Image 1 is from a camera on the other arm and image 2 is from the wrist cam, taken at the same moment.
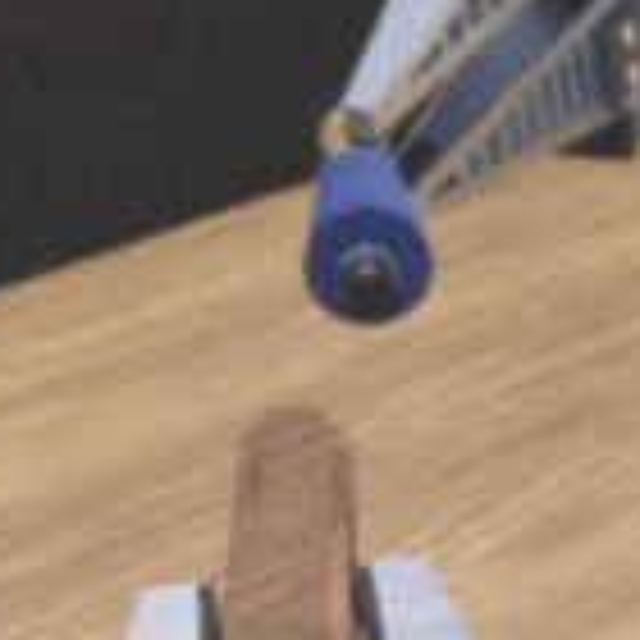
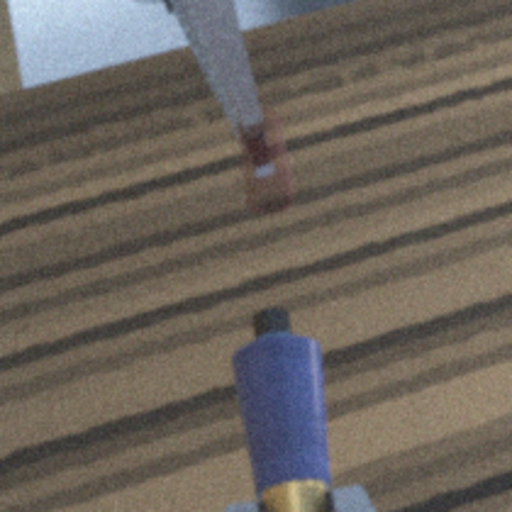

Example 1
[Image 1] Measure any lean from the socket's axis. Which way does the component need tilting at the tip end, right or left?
Left
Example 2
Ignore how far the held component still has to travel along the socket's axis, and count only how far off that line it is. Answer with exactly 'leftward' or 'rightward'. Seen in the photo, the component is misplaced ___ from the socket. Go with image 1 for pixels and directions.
rightward
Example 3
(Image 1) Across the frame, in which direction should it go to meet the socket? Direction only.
left
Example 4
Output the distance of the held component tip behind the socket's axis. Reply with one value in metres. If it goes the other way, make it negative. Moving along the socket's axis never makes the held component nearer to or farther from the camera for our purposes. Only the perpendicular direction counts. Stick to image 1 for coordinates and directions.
0.0019
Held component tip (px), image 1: (371, 300)
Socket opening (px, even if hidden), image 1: (297, 456)
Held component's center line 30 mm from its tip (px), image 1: (358, 177)
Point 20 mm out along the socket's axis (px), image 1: (302, 329)
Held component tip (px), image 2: (270, 316)
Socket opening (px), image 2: (270, 202)
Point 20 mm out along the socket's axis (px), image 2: (283, 287)
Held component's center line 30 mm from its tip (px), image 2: (295, 509)
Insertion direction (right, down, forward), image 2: [-0.12, -0.68, 0.72]
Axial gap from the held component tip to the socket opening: 0.0292 m
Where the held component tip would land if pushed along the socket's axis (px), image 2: (254, 184)
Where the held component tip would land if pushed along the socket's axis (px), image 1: (380, 478)
